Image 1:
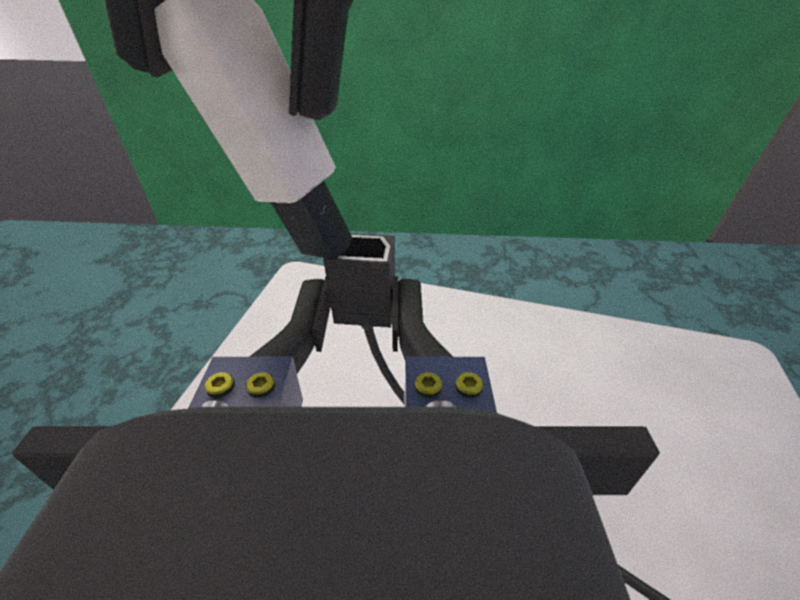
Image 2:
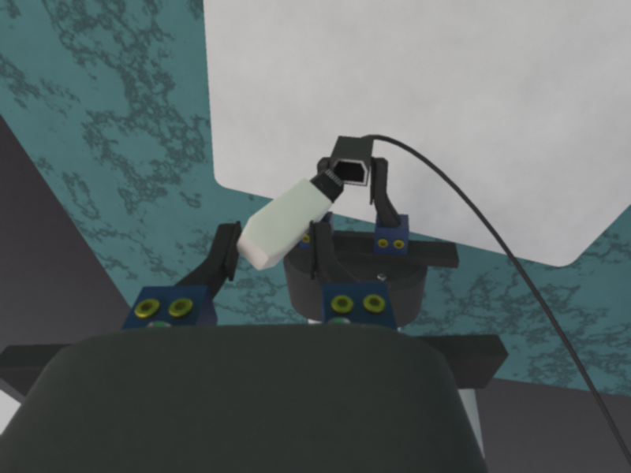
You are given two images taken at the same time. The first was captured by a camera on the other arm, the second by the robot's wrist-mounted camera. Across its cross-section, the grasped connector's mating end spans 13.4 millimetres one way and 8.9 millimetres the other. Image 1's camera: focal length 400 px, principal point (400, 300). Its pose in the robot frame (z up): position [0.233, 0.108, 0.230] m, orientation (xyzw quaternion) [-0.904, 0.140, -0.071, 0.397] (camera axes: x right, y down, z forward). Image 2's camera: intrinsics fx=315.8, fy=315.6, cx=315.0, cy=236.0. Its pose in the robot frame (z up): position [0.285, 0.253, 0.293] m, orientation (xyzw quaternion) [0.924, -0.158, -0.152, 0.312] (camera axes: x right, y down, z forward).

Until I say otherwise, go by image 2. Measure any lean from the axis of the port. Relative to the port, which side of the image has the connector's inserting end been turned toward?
Right
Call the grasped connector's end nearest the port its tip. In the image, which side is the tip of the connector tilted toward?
Right
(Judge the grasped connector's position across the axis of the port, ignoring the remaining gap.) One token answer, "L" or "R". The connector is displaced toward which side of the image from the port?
L
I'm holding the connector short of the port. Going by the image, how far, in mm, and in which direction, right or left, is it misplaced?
6 mm, left
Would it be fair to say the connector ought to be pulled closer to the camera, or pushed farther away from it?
pulled
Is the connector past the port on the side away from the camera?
Yes
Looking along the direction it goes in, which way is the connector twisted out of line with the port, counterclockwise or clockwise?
It's twisted 30° clockwise out of line.
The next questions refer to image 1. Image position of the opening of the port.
(360, 247)
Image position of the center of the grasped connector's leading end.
(329, 246)
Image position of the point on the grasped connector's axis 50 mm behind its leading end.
(207, 24)
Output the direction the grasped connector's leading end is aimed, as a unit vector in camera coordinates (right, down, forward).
[0.33, 0.72, 0.61]
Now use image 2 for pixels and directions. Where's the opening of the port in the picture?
(349, 171)
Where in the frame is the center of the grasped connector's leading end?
(331, 181)
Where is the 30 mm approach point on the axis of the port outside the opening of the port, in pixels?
(338, 209)
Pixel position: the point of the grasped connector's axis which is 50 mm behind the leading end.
(260, 244)
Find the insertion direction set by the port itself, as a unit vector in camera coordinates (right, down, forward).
[0.21, -0.62, 0.76]
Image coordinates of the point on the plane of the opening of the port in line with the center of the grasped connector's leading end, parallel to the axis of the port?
(332, 178)
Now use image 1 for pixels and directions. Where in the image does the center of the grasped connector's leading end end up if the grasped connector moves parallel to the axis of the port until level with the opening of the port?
(330, 255)
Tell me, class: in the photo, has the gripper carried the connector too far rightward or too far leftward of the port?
It has carried it too far leftward.
